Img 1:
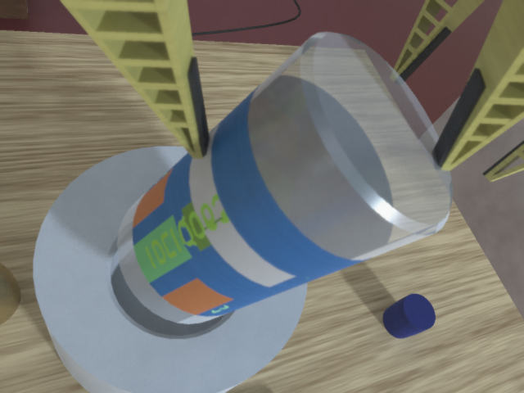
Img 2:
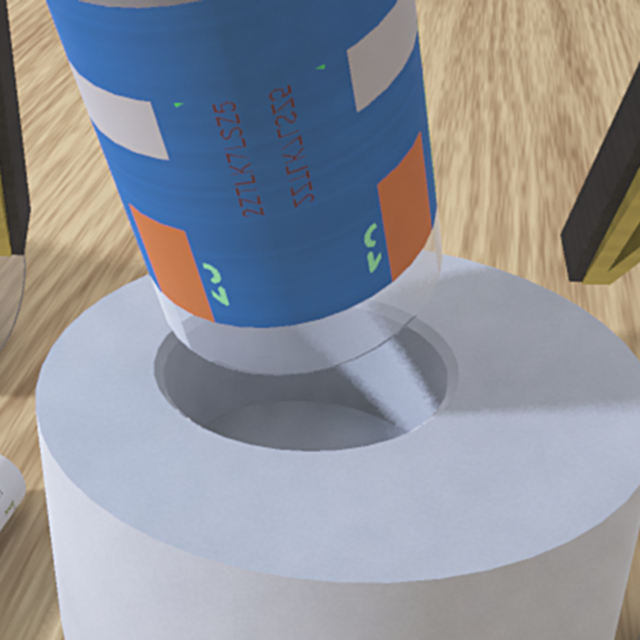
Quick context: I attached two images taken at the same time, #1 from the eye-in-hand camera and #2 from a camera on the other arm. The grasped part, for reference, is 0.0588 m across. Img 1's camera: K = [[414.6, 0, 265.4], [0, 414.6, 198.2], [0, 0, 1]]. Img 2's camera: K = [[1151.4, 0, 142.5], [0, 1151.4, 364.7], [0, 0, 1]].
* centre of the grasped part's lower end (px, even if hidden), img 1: (183, 254)
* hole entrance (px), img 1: (180, 267)
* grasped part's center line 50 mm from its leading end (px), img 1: (255, 208)
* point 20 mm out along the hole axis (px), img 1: (187, 249)
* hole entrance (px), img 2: (303, 362)
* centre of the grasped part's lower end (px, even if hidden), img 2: (298, 272)
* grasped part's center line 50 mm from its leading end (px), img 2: (251, 76)
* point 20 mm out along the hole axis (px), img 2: (306, 280)
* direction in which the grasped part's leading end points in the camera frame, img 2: [0.27, 0.64, 0.72]
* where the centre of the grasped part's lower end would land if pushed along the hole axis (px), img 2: (296, 356)
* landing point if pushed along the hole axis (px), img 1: (176, 272)

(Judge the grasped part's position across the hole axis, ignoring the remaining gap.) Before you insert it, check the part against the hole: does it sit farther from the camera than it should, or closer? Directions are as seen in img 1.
Closer

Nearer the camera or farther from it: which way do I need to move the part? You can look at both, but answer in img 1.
Farther from it.

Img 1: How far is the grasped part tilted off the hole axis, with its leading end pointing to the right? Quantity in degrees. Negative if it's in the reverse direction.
-20

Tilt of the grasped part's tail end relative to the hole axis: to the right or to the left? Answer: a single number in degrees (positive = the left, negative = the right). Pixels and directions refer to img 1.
-20

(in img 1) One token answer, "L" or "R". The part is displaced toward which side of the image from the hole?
L

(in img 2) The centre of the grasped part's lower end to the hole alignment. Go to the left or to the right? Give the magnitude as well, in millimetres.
right, 1.6 mm

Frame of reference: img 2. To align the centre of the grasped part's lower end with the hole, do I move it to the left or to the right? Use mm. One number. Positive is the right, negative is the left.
1.6
